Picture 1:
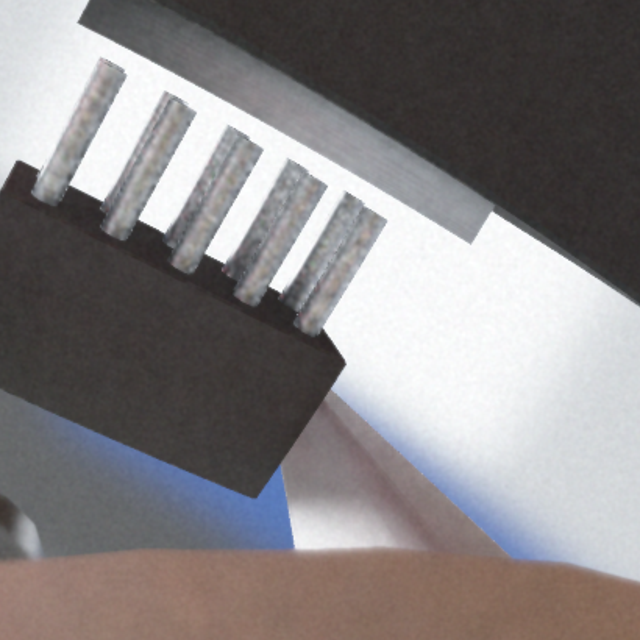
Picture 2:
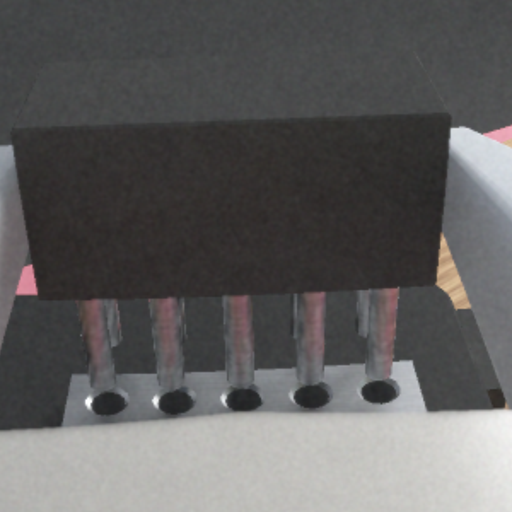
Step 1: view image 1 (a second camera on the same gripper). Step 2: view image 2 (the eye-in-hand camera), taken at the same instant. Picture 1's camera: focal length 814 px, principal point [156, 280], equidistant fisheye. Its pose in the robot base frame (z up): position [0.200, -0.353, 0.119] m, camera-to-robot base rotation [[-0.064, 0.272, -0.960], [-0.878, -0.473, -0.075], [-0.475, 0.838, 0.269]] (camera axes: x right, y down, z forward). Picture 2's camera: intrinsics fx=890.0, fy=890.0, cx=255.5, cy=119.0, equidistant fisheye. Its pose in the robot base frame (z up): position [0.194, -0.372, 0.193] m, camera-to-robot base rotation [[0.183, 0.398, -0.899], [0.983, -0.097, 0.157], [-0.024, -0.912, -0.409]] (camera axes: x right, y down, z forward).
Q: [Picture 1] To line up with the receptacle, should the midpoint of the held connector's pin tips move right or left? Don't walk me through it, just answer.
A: Right
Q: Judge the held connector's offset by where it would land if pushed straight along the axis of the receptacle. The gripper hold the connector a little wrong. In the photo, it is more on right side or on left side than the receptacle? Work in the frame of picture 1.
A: Left side
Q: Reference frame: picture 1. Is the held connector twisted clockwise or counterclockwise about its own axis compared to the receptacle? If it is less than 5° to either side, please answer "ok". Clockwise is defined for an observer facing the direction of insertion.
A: ok
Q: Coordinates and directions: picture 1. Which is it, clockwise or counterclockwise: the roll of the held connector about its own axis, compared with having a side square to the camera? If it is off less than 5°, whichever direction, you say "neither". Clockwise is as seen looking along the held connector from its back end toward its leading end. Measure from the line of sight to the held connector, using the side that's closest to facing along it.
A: Clockwise
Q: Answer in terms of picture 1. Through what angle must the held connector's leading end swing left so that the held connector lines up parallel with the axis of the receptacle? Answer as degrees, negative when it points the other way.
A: 0
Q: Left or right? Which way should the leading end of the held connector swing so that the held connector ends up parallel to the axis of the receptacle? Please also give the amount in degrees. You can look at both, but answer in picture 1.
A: 0°
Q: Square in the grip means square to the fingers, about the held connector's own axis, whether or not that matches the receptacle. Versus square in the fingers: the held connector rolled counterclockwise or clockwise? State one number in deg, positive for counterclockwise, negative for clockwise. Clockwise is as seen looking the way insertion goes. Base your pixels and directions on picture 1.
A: 0
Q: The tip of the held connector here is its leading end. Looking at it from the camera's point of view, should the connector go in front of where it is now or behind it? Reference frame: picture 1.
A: front
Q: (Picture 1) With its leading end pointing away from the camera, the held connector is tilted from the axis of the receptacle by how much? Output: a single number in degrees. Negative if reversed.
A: 1
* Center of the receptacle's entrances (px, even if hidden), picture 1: [271, 123]
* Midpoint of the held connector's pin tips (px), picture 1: [244, 136]
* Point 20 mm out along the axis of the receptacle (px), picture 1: [173, 294]
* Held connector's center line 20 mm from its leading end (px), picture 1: [156, 292]
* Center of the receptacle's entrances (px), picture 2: [244, 420]
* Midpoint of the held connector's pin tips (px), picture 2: [239, 356]
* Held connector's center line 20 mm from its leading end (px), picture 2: [234, 214]
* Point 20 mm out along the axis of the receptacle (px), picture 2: [238, 276]
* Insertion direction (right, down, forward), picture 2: [0.02, 0.91, 0.41]
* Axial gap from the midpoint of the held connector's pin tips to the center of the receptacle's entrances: 2.9 mm
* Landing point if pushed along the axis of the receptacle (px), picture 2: [240, 375]
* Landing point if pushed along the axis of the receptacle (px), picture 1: [258, 112]
